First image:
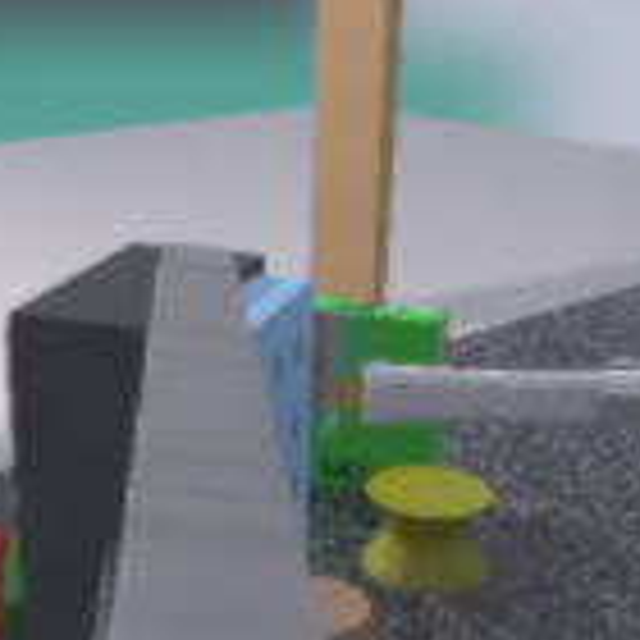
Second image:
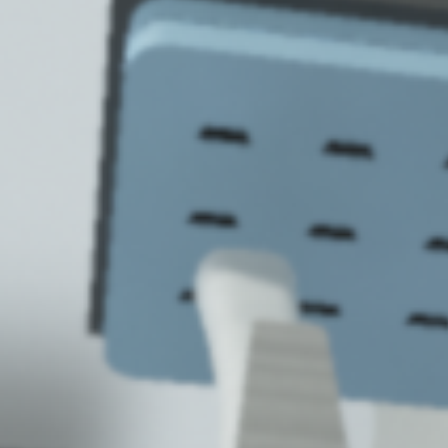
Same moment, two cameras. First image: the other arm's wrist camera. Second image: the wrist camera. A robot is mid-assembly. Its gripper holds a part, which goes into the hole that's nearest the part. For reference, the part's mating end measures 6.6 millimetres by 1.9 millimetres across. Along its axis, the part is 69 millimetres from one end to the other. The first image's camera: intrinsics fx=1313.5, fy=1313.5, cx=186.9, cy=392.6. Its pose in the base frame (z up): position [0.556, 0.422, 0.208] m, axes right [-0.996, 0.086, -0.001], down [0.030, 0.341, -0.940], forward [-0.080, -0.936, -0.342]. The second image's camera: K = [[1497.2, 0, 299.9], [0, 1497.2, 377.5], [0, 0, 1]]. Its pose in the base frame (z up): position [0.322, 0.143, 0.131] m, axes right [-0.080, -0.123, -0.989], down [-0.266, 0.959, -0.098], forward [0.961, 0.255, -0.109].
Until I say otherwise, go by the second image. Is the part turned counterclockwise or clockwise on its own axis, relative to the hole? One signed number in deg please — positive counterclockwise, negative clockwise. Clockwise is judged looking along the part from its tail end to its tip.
-1
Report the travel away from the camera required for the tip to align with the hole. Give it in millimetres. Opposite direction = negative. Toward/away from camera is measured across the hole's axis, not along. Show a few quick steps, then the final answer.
The second image: tip at x=242, y=272, hole at x=213, y=219
The first image: tip at x=331, y=392, hole at x=279, y=368
Let g be the gap along the axis, d the offset away from the second image's camera, and s the offset to the right in the second image
s ≈ 3.9 mm
In the second image it looks 6.4 mm out along the axis: 0.58 g + 0.82 d - 0.01 s = 6.4
In the first image it looks 11.0 mm out along the axis: 0.96 g - 0.25 d + 0.11 s = 11.0
Solving: g = 11.0 mm, d = 0.1 mm
So: -0.1
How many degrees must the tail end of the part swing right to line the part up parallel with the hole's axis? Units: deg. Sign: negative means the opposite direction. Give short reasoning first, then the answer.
Tip at x=242, y=272
10 mm back along its center line: x=247, y=295
If it were straight, that would be at x=241, y=322
The difference has a component of 4.8 px right
At about 8.37 px/mm, that's 4.8 / 8.37 = 0.6 mm
Its tail end leans asin(0.6 / 10) = 3° that way, so its tip points left
So: -3
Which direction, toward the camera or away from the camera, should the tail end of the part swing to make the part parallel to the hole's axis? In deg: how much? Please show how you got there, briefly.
Tip at x=242, y=272
10 mm back along its center line: x=247, y=295
If it were straight, that would be at x=241, y=322
The difference has a component of 23.7 px toward the camera
At about 6.55 px/mm, that's 23.7 / 6.55 = 3.6 mm
Its tail end leans asin(3.6 / 10) = 21° that way, so its tip points away from the camera
So: away, 21°
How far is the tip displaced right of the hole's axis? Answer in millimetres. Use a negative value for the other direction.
+3.9
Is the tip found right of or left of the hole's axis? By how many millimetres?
right, 3.9 mm
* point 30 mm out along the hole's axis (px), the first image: x=427, y=386
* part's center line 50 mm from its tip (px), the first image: x=581, y=397
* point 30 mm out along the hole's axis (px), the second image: x=206, y=369
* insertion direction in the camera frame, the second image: [-0.02, -0.66, 0.75]
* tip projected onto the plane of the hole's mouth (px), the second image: x=243, y=221
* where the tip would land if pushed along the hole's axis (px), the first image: x=279, y=386
